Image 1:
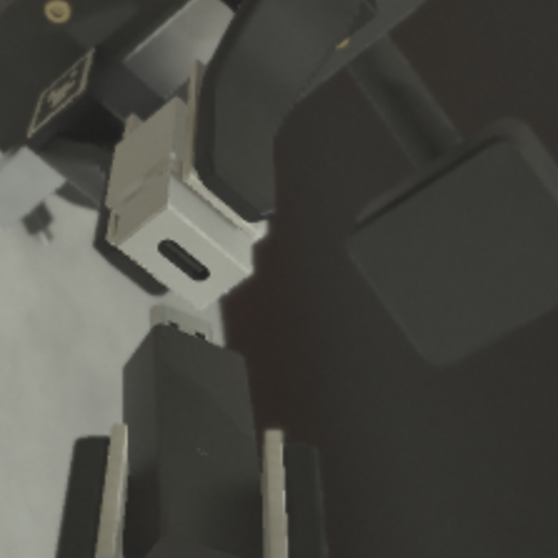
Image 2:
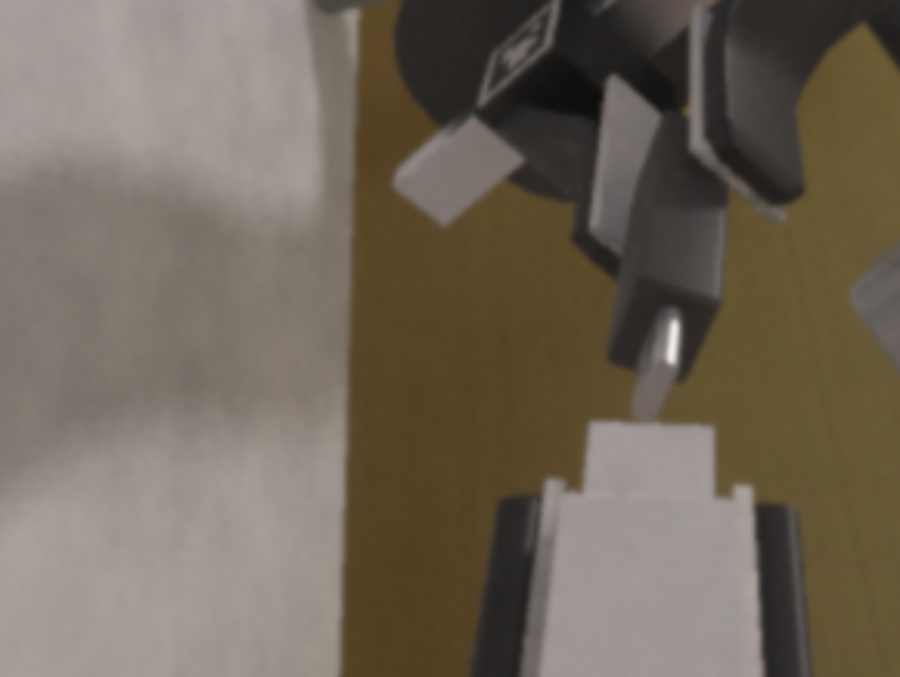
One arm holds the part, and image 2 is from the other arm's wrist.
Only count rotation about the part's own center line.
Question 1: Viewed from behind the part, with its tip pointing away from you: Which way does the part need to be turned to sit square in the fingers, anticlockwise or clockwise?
Anticlockwise
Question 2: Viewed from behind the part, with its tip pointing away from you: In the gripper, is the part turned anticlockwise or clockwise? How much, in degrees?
Clockwise, 29 degrees
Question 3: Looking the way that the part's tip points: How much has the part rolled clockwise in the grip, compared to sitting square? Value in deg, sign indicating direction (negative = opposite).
29
